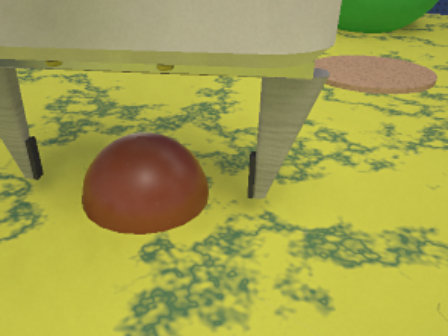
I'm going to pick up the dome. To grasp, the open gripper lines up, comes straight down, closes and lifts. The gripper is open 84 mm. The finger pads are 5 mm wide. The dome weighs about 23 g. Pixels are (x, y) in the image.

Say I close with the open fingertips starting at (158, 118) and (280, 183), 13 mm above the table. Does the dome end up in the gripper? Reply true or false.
false
